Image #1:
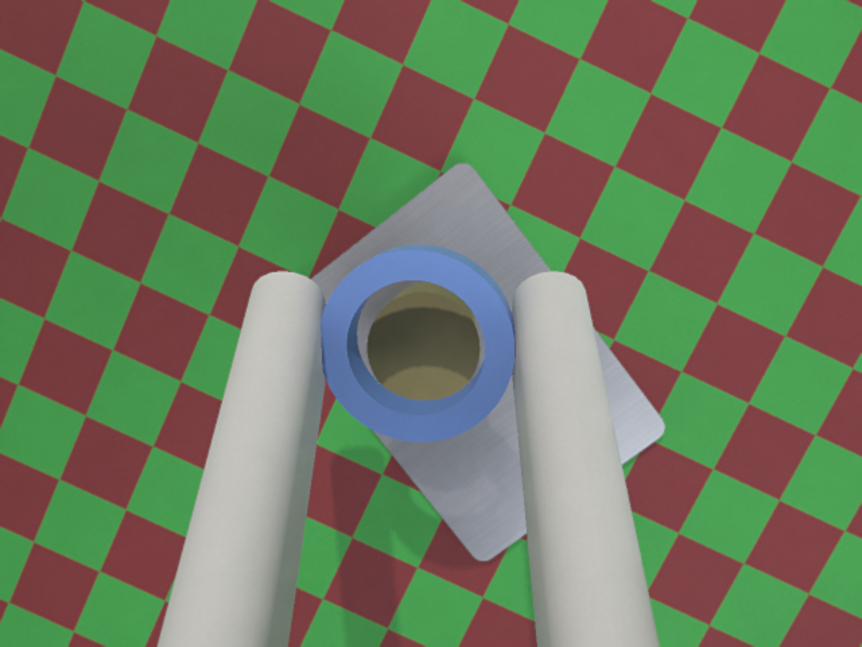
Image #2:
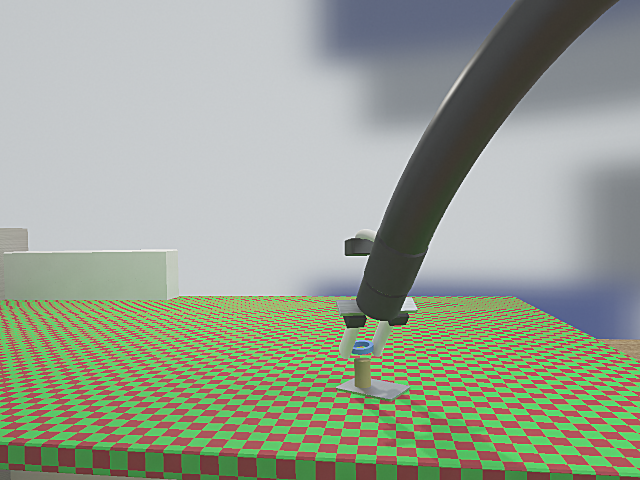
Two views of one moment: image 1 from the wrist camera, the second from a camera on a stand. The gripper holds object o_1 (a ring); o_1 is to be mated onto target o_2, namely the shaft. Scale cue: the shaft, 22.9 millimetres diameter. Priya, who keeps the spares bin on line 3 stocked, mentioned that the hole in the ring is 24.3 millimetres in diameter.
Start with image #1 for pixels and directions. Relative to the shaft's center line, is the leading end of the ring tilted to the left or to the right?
Right
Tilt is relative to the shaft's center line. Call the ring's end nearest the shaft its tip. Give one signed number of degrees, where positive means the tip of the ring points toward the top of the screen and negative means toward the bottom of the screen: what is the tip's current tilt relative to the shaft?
7
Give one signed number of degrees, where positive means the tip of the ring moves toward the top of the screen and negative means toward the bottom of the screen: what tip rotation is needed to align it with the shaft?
-7
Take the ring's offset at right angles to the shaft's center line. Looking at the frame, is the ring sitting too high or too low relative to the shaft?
Too high
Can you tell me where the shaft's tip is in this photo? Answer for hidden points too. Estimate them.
(423, 348)
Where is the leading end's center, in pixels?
(421, 338)
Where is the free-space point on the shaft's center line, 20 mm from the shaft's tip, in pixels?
(418, 365)
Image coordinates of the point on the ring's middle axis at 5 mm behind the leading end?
(417, 345)
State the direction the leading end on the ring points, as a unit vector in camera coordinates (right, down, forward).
[0.12, -0.24, 0.96]
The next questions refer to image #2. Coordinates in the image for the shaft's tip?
(362, 359)
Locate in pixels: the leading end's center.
(361, 349)
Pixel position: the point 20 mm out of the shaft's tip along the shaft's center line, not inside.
(362, 345)
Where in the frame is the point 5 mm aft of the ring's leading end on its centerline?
(361, 346)
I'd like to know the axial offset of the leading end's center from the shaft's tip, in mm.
12.5 mm
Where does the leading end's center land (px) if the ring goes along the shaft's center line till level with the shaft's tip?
(361, 358)
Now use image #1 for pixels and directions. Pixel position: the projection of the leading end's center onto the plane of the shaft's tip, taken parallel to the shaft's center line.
(424, 329)
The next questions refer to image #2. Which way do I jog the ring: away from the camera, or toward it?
toward
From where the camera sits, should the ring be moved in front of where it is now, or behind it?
in front
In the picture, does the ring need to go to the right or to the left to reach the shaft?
It needs to go to the right.
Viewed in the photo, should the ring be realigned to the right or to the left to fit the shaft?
Right
